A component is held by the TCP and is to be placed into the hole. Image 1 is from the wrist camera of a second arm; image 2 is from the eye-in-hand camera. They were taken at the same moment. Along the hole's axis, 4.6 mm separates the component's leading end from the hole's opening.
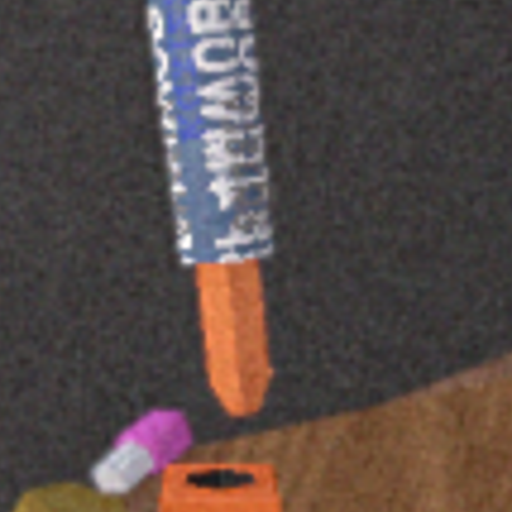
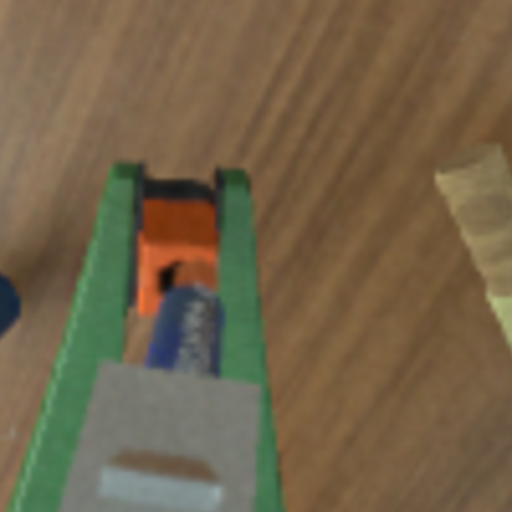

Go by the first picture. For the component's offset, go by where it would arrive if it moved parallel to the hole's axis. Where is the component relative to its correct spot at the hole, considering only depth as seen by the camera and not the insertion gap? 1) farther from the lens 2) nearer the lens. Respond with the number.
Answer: 1
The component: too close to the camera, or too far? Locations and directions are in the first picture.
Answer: Too far
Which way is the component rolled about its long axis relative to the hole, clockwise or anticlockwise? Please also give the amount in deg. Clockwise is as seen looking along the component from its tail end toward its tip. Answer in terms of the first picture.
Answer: Hard to tell from this view: somewhere between 17 deg clockwise and 13 deg anticlockwise. I'd look again from closer, or from another side.
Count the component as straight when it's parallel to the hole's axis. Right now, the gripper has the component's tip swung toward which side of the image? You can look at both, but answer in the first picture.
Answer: Right
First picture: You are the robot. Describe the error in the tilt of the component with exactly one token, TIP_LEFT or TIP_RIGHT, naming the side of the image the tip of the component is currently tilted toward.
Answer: TIP_RIGHT
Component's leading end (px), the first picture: (244, 410)
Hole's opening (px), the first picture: (220, 478)
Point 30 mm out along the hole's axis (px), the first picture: (218, 104)
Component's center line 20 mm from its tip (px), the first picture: (217, 172)
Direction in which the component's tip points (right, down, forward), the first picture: [0.11, 0.99, 0.10]
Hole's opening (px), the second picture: (178, 282)
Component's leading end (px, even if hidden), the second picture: (198, 267)
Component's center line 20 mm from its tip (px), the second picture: (186, 346)
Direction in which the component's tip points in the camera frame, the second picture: [0.10, -0.34, 0.93]
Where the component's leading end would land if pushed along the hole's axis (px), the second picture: (197, 251)
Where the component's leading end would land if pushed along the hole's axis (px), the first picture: (244, 464)
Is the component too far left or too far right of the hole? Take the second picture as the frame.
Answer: right
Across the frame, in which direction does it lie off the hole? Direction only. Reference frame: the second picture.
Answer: right
